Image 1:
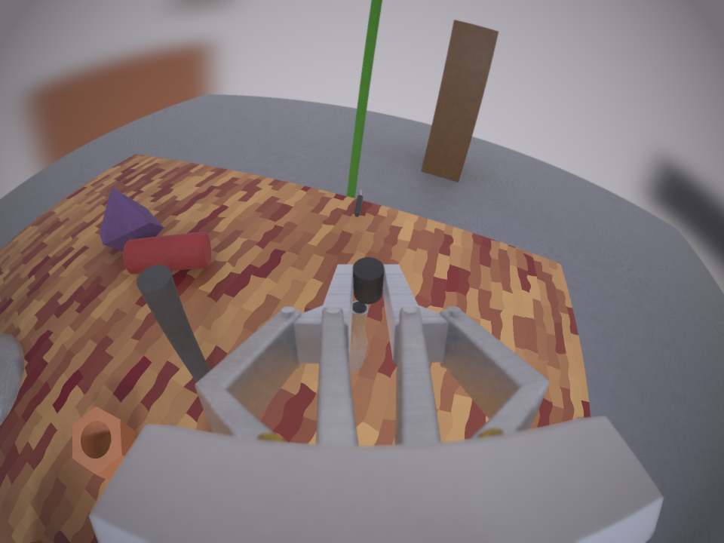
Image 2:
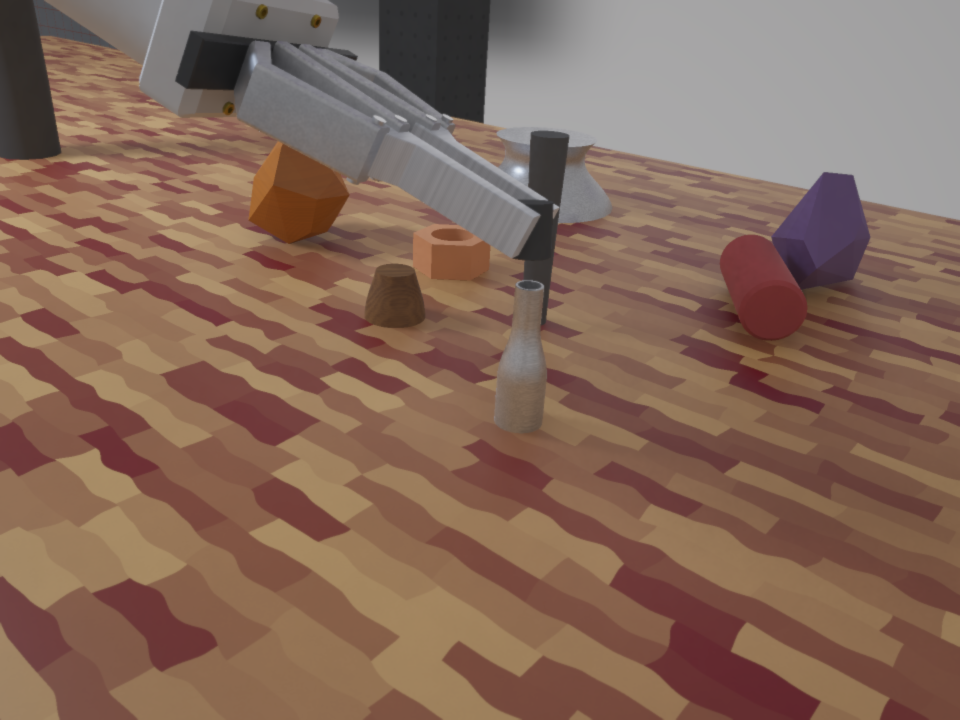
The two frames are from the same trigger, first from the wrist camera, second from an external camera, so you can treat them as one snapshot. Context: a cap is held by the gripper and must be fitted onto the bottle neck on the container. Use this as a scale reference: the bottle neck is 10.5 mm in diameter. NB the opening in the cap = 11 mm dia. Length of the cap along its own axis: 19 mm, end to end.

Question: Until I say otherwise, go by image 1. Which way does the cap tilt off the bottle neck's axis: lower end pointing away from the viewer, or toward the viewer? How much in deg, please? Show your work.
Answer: Lower end at (367, 293)
10 mm back along its center line: (368, 280)
If it were straight, that would be at (370, 279)
The difference has a component of 1.5 px toward the viewer
At about 1.37 px/mm, that's 1.5 / 1.37 = 1.1 mm
Its top leans asin(1.1 / 10) = 6° that way, so its lower end points away from the viewer
So: 6 degrees away
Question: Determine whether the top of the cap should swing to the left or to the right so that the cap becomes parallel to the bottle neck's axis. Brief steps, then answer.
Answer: Lower end at (367, 293)
10 mm back along its center line: (368, 280)
If it were straight, that would be at (370, 279)
The difference has a component of 2.1 px to the left
At about 1.99 px/mm, that's 2.1 / 1.99 = 1.1 mm
Its top leans asin(1.1 / 10) = 6° that way, so its lower end points to the right
So: right
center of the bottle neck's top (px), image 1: (359, 307)
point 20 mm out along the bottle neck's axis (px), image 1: (363, 281)
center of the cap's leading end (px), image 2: (529, 256)
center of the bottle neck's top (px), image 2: (529, 285)
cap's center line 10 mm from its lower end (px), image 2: (530, 228)
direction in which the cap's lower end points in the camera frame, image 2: [-0.01, 0.95, 0.30]
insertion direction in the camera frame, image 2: [-0.05, 0.90, 0.44]
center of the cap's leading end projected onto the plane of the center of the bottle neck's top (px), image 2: (527, 288)
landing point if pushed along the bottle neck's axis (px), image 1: (365, 307)
